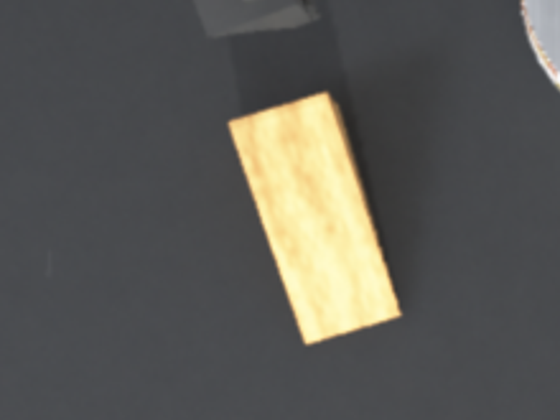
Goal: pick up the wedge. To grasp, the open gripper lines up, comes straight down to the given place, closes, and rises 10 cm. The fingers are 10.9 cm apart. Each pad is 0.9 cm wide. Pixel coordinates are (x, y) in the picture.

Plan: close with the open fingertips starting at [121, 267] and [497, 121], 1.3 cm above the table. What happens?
It's held firmly, and lifts cleanly.
